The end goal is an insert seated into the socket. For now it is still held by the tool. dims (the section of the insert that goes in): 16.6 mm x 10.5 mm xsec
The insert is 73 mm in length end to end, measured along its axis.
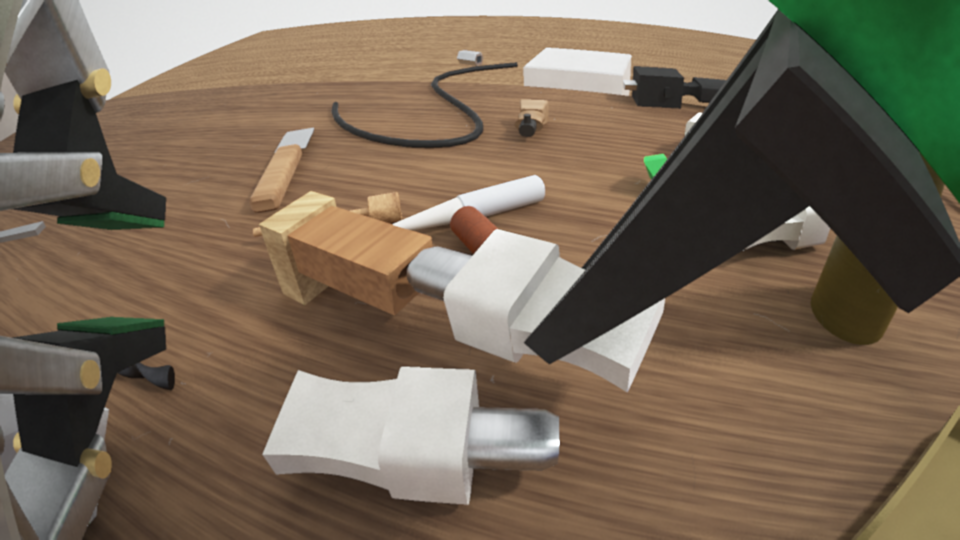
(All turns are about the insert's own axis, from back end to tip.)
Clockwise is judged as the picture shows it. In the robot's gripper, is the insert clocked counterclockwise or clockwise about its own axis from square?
Counterclockwise
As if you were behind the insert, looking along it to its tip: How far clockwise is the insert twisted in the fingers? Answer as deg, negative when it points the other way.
-7
